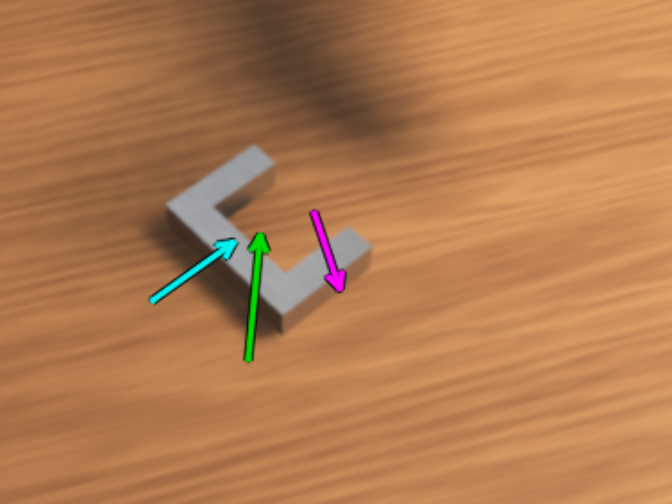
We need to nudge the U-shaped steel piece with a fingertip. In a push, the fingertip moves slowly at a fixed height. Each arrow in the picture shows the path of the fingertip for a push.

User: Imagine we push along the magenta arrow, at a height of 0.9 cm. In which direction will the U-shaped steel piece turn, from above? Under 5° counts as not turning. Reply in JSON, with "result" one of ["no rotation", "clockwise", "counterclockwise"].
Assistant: {"result": "clockwise"}
